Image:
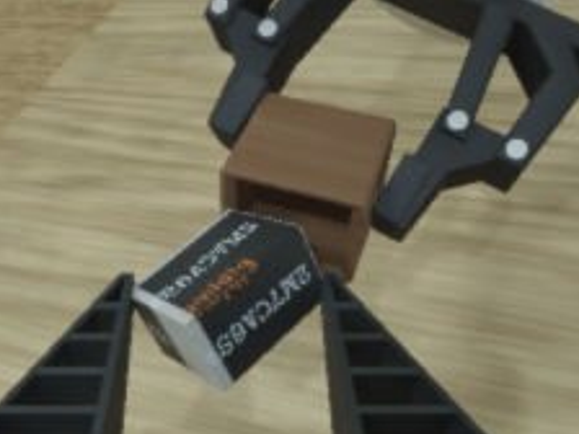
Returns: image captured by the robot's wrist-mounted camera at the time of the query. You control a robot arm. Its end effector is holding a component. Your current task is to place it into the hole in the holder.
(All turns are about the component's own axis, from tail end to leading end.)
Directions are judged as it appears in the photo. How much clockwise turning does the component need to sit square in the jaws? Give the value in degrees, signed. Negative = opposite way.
35

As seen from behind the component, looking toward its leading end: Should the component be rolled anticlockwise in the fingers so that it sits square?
No
